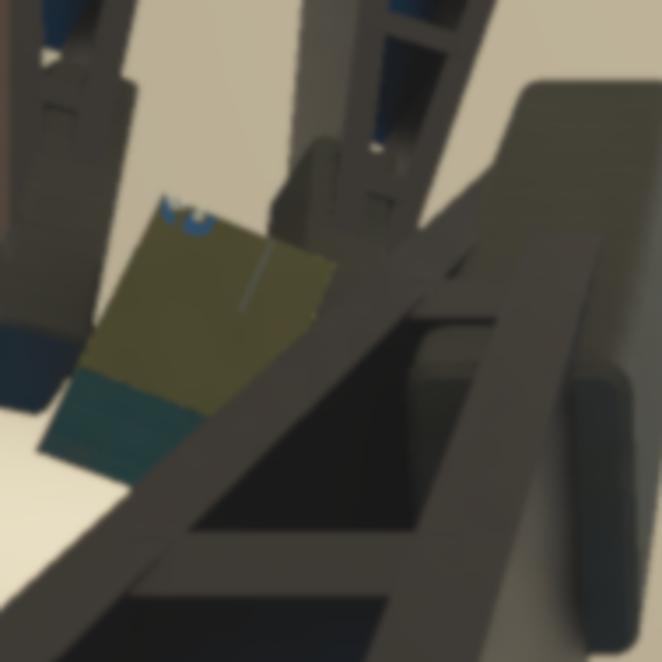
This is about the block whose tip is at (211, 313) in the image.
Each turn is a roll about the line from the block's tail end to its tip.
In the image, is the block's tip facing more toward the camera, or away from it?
Toward
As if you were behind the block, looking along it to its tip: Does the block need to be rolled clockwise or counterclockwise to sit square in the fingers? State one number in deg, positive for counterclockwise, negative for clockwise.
-11
